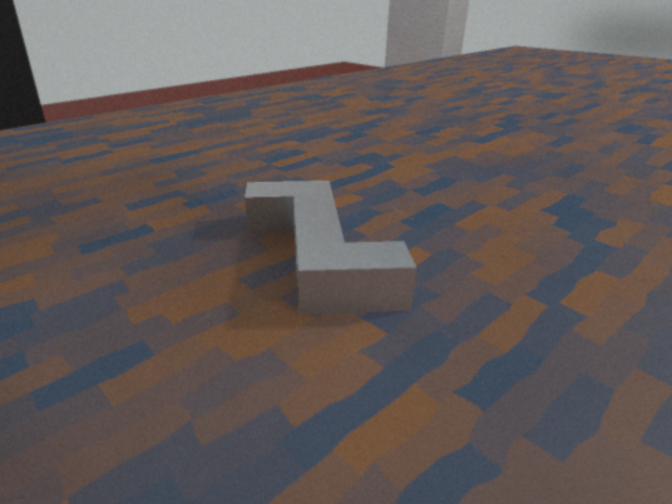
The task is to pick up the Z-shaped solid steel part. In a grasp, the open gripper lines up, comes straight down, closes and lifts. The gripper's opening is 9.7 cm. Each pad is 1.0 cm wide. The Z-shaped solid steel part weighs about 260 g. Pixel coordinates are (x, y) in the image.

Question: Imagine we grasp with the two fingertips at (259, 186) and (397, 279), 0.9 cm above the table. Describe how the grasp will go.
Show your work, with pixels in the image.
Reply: Way in: a finger hits the Z-shaped solid steel part at (414, 265).
Answer: A finger hits the Z-shaped solid steel part on the way in.
